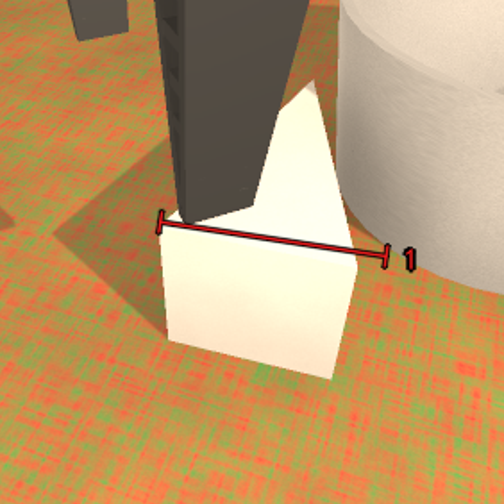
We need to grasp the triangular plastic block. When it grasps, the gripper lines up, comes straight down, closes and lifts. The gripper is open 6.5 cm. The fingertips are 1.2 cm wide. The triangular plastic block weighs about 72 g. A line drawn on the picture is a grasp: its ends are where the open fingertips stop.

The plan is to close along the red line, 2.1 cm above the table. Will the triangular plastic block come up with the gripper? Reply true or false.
true
